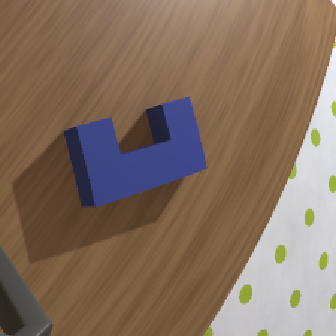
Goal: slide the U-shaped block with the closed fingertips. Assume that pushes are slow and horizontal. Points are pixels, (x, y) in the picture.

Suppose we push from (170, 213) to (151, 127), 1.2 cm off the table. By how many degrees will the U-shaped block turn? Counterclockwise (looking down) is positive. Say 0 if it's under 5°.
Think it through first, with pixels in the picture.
In the picture, it goes mostly up.
The center of mass is at (140, 155).
The push's line passes right of the center of mass.
Pushing up, right of the center of mass, turns it counterclockwise.
Answer: 25
